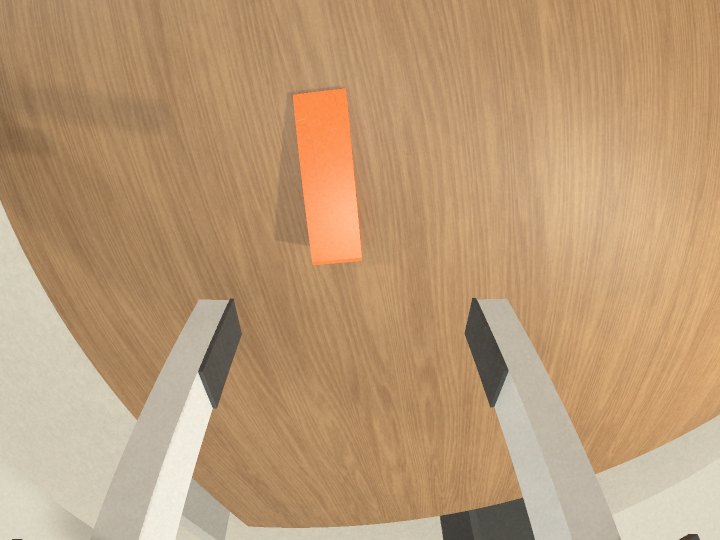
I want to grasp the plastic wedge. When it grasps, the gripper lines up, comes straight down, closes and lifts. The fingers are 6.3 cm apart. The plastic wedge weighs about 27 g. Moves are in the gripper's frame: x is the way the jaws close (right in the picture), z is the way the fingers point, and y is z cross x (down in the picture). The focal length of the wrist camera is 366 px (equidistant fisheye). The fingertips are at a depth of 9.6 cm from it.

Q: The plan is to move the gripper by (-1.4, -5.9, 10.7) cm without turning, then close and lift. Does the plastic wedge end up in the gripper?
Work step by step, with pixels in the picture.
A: Open fingertips: (260, 79) and (390, 76)
Their height above the table: 0.9 cm
Way in: clear.
Between the pads: nothing. They close 2.8 cm to the side of it.
Answer: No

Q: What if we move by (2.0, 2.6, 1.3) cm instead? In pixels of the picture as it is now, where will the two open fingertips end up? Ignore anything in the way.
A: (318, 354) and (497, 349)

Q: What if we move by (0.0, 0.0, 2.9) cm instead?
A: (260, 263) and (445, 262)
